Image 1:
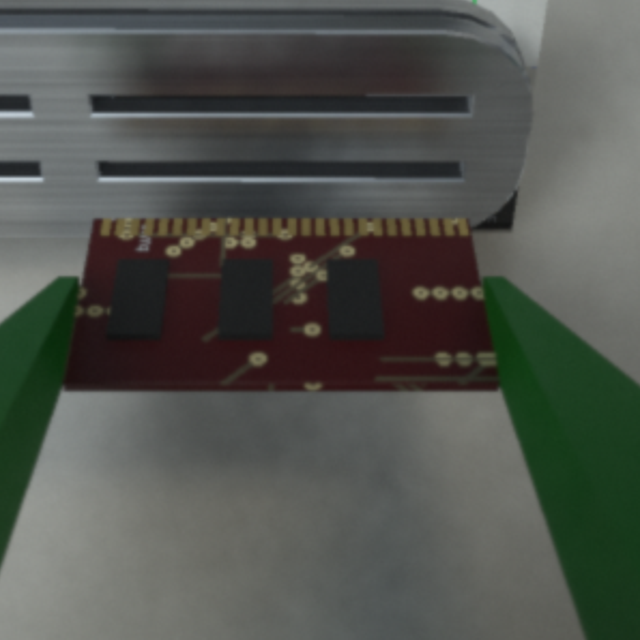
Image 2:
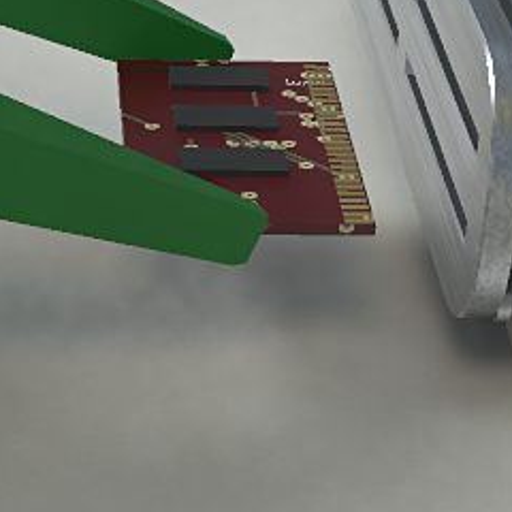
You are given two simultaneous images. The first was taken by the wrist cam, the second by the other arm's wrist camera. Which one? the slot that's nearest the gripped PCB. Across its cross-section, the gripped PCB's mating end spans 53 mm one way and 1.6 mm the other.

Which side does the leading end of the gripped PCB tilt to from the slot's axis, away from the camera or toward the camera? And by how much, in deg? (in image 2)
Away, 0.1°

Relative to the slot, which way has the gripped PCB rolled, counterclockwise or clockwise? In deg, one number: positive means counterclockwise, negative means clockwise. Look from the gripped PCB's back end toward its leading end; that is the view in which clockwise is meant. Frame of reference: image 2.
0.0

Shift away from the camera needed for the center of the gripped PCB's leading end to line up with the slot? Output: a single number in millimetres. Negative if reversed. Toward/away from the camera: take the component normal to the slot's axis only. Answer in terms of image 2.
-0.1

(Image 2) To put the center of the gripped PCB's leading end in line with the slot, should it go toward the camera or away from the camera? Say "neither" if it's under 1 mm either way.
neither
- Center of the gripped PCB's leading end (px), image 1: [281, 221]
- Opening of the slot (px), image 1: [281, 171]
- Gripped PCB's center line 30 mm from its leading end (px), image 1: [281, 377]
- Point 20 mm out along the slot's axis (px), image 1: [280, 260]
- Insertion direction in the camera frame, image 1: [0.00, -0.61, 0.79]
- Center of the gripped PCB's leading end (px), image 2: [350, 143]
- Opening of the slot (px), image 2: [433, 142]
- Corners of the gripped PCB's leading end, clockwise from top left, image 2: [330, 64], [376, 222], [374, 233], [329, 74]
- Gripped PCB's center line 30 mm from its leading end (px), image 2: [135, 139]
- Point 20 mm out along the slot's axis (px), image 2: [289, 140]
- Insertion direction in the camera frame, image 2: [1.00, 0.01, 0.02]
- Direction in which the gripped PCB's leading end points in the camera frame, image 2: [1.00, 0.01, 0.02]
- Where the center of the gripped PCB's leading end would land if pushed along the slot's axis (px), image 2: [432, 144]
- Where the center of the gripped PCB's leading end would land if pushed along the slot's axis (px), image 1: [281, 172]
